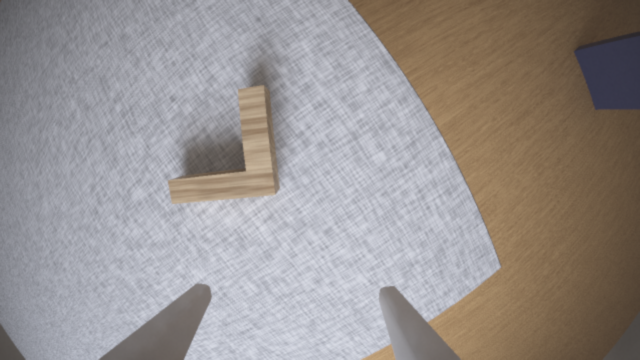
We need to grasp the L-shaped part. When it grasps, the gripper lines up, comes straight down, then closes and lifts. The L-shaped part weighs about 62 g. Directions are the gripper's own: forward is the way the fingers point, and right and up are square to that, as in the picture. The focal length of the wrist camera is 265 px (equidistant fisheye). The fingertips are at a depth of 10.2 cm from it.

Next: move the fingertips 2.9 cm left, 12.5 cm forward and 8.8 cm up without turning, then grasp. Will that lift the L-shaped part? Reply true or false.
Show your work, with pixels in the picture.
Open fingertips: (227, 111) and (311, 108)
Their height above the table: 1.9 cm
Way in: clear.
The fingers overlap it by 0.9 cm from their tips.
Width at the pads: 2.2 cm
Once gripped, the pads press on it head-on.
Weight: about 62 g
Center of mass: (236, 162), 4.8 cm horizontally from the middle of where it's gripped
The pads can hold that.
Answer: true

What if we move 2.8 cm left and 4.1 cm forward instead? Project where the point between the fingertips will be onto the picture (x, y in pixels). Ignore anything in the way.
(249, 254)

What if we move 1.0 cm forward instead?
(294, 284)

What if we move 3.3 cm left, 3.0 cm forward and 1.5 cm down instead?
(239, 286)

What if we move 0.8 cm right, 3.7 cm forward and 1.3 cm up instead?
(312, 236)
